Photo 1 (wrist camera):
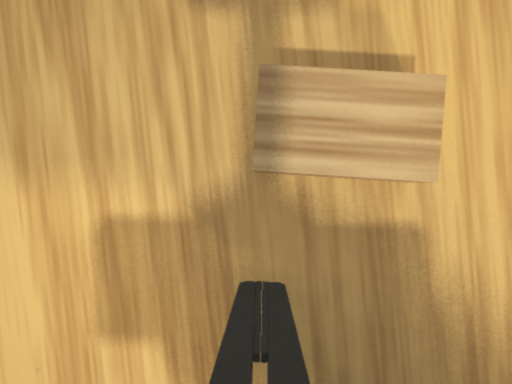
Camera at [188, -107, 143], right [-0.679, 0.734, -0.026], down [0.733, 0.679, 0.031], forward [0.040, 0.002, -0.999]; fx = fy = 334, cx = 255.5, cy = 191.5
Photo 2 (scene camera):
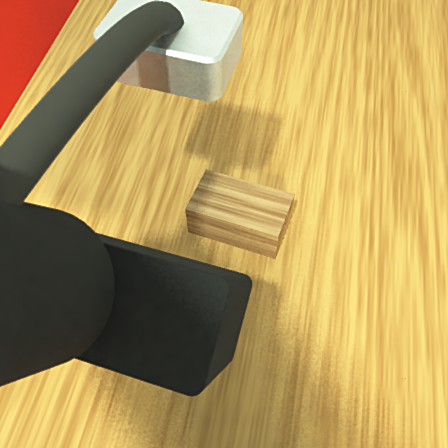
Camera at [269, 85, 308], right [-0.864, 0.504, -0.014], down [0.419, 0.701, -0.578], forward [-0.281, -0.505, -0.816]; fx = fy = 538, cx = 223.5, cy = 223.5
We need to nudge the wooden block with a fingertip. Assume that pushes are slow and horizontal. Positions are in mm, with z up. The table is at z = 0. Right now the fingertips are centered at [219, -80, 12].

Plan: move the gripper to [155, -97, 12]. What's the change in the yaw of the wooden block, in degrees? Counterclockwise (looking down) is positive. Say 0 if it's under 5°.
0
